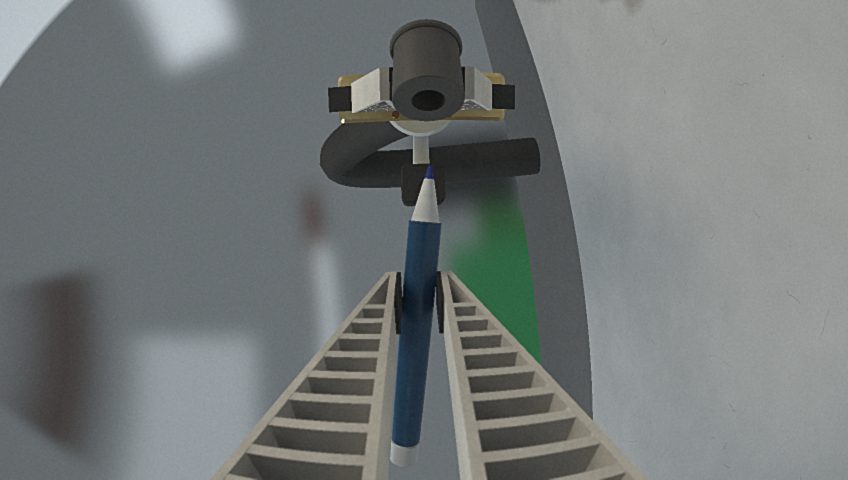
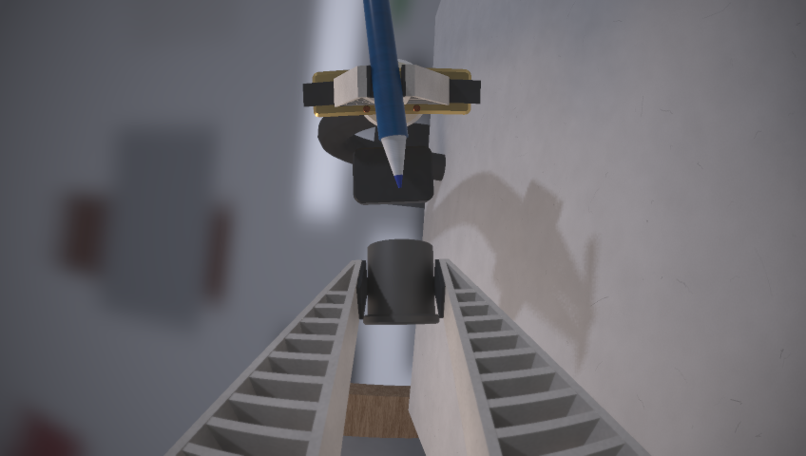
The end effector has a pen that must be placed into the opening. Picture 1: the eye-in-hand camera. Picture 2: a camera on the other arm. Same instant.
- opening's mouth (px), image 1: (428, 100)
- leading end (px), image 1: (430, 165)
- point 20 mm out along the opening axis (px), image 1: (430, 150)
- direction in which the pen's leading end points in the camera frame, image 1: [0.09, -0.99, -0.06]
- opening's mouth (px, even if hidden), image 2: (400, 247)
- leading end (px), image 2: (399, 187)
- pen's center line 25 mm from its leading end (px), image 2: (391, 122)
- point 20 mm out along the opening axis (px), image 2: (399, 197)
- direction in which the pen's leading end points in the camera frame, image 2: [0.12, 0.99, 0.06]
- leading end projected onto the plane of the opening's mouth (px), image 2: (400, 240)
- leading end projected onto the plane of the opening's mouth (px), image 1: (428, 117)
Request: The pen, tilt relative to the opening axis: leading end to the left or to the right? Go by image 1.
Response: right
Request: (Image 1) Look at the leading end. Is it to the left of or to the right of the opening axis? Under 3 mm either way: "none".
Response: none
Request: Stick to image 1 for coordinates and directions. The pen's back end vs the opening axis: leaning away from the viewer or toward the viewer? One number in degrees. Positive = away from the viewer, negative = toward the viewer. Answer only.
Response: 20.2
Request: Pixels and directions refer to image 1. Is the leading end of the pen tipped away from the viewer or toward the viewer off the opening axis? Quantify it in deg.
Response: 20.2° toward
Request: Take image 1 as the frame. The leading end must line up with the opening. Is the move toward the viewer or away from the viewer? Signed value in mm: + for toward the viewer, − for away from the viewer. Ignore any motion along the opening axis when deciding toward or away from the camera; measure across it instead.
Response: 9.5
